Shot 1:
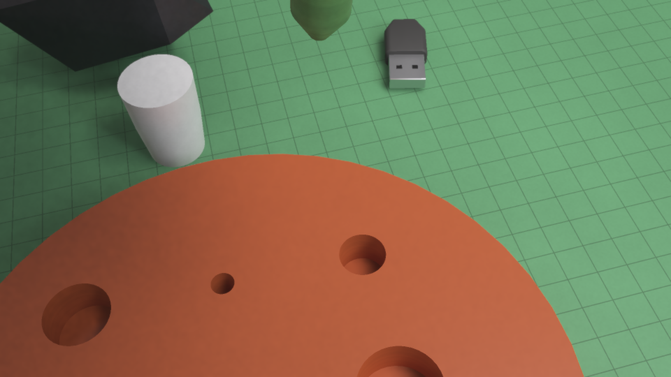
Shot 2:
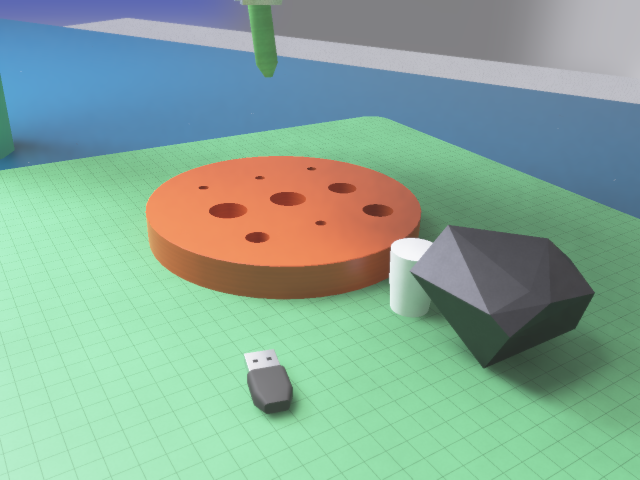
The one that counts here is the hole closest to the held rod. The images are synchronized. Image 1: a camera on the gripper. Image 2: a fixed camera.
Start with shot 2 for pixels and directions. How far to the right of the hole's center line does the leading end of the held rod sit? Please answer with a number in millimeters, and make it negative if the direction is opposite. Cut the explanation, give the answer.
+6
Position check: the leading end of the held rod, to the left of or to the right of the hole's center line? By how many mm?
Right, 6 mm
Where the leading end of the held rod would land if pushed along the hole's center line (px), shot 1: (335, 265)
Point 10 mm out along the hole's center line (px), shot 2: (257, 218)
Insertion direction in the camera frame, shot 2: [-0.03, 0.89, 0.45]
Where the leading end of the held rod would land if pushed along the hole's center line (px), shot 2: (269, 232)
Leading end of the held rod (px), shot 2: (268, 77)
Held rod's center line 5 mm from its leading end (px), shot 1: (320, 11)
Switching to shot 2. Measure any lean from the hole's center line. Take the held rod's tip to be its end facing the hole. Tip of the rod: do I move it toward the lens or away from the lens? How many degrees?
Away from the lens, 5°
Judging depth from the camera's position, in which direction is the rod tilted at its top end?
Away from the camera's position
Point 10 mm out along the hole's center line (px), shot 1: (362, 233)
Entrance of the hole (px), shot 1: (362, 254)
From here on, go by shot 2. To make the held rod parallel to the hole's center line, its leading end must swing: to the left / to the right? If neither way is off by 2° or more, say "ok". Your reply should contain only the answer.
Left
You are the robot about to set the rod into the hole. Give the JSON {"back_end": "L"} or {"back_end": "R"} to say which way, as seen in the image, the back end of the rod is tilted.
{"back_end": "L"}
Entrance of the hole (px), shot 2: (257, 237)
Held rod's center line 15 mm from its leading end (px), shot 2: (264, 41)
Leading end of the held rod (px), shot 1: (319, 33)
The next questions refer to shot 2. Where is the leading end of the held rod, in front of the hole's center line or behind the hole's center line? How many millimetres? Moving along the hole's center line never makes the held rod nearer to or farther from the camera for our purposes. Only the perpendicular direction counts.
Behind, 5 mm
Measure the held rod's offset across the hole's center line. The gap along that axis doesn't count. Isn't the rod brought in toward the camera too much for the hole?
No
